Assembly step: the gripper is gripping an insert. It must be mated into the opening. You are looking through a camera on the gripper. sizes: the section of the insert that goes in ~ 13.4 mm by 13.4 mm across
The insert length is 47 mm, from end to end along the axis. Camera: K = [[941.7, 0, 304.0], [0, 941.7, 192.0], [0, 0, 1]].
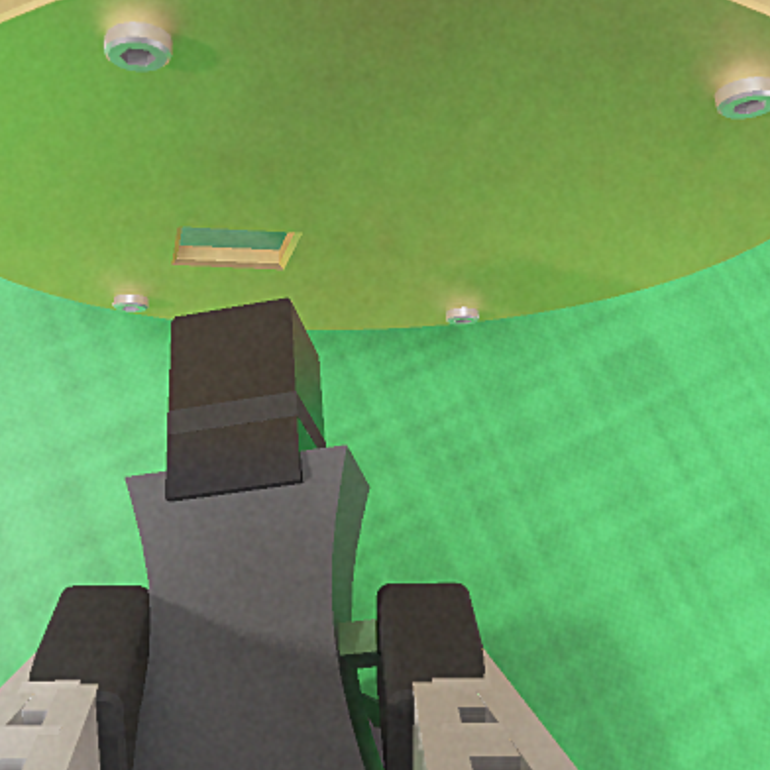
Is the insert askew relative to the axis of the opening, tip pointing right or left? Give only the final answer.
Left

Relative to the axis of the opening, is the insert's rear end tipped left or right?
Right

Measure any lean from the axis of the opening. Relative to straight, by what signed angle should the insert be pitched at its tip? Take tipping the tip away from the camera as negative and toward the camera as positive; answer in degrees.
+15.3°

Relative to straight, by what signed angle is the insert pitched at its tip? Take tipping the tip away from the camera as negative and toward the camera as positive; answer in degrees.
-15.3°

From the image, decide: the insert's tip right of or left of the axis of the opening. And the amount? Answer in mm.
Right, 1.9 mm

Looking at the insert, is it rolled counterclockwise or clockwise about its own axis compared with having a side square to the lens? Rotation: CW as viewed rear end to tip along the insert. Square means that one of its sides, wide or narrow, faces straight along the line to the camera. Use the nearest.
Counterclockwise

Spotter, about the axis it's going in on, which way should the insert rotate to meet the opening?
Clockwise

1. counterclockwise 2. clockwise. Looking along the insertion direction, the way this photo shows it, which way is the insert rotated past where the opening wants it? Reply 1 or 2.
1

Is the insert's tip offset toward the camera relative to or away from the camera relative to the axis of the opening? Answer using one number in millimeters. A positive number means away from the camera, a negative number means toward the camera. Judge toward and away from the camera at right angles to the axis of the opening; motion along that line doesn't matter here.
-11.0

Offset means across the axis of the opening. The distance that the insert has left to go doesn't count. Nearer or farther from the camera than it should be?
nearer

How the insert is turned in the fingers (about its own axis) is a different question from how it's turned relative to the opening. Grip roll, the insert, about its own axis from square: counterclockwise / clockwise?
Counterclockwise

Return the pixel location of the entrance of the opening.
(234, 249)

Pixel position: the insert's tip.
(248, 334)

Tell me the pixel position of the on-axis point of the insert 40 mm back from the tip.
(256, 737)

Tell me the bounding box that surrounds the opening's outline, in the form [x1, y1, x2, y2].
[176, 228, 296, 268]

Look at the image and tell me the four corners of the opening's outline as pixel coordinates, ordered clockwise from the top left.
(182, 228), (296, 234), (279, 268), (176, 263)

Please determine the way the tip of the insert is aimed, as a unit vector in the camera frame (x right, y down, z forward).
[-0.05, -0.80, 0.60]

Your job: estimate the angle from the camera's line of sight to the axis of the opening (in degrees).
71.5 deg

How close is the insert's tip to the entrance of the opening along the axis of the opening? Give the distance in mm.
13.7 mm

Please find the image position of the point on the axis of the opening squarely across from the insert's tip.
(231, 354)

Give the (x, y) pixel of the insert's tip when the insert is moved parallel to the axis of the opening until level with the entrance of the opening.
(249, 220)
